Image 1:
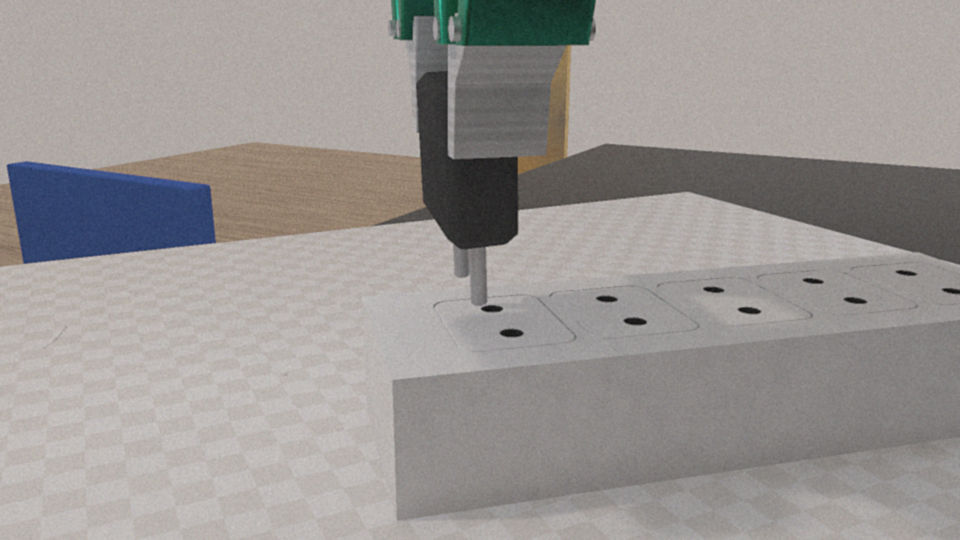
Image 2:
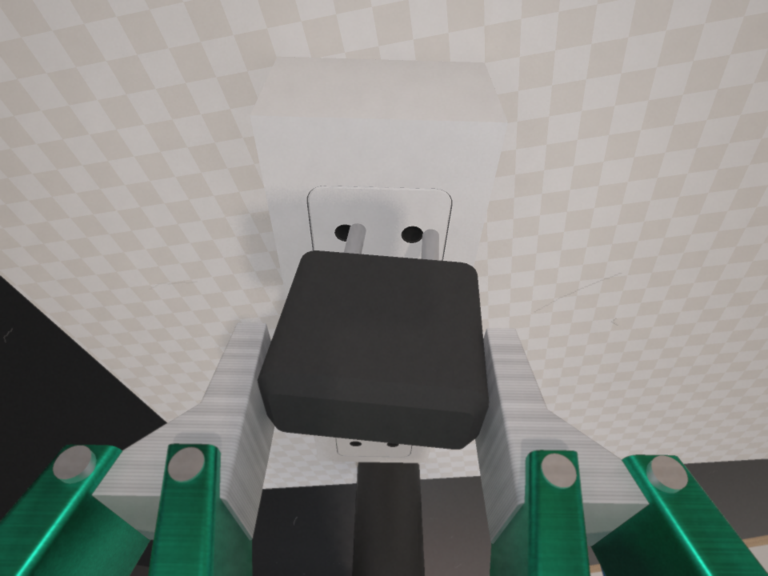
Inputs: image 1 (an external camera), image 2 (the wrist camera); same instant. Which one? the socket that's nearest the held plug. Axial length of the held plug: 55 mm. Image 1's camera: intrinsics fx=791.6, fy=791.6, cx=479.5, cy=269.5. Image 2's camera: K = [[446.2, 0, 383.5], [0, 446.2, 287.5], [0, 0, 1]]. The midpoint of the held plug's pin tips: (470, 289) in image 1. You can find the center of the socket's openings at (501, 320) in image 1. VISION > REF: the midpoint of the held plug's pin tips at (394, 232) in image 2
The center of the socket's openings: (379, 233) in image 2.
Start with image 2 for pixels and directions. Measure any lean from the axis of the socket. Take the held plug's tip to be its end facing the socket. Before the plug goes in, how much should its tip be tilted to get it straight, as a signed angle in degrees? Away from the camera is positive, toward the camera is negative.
-3°
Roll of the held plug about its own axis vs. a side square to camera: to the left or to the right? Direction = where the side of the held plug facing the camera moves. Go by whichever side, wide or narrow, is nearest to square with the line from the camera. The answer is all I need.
left
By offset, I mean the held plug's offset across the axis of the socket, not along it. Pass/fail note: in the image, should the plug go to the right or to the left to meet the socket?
To the left
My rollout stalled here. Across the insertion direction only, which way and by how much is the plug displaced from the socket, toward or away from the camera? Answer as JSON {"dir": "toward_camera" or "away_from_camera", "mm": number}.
{"dir": "toward_camera", "mm": 7.5}
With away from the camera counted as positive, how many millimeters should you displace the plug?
7.5 mm
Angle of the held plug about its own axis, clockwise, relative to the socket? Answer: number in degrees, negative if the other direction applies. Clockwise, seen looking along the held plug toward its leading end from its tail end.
0
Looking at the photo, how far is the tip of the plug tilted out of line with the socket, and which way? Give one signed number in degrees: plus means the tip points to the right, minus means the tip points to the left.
5°
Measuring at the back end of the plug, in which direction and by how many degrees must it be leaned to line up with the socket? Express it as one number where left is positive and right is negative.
-5°
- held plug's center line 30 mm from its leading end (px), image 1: (466, 181)
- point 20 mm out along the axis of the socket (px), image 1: (502, 248)
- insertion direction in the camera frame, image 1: [0.00, 0.96, 0.29]
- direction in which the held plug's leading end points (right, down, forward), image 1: [0.03, 0.92, 0.39]
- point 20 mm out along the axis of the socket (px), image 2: (377, 284)
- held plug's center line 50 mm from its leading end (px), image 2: (373, 396)
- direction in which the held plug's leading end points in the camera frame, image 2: [0.09, -0.68, 0.72]
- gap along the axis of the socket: 8.3 mm
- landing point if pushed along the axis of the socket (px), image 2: (394, 212)
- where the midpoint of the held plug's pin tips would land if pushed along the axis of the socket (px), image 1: (470, 317)
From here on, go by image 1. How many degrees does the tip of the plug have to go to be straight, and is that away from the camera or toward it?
6°, toward the camera
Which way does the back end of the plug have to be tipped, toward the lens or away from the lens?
Away from the lens
